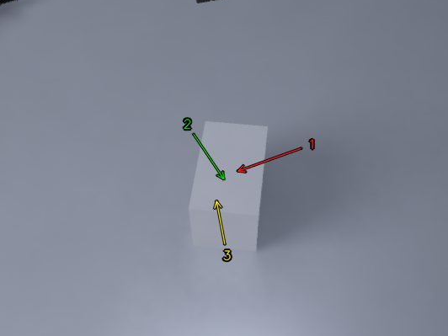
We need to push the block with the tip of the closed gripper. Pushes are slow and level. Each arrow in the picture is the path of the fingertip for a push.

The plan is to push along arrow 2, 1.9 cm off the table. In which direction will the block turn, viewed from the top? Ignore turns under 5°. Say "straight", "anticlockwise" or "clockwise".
clockwise
